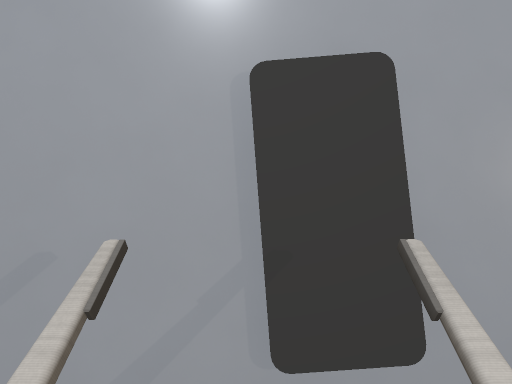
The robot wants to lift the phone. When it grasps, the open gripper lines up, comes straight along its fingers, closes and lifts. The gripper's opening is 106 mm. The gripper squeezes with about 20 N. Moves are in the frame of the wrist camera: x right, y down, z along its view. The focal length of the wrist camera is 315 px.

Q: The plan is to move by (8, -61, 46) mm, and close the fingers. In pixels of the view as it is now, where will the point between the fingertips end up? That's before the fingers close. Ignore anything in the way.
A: (275, 115)

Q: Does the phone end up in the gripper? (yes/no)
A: no

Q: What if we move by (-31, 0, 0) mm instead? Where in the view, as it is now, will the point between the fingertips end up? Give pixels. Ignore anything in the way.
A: (181, 243)

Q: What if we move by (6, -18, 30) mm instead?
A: (271, 196)
